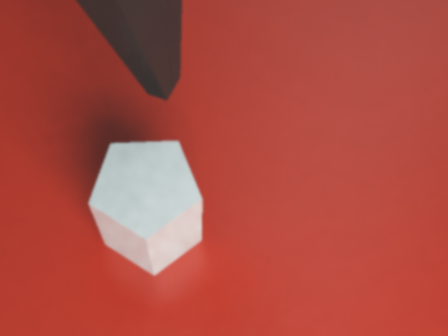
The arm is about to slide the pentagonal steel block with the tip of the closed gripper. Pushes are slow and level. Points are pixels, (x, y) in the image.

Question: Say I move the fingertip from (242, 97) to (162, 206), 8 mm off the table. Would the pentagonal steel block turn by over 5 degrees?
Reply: No
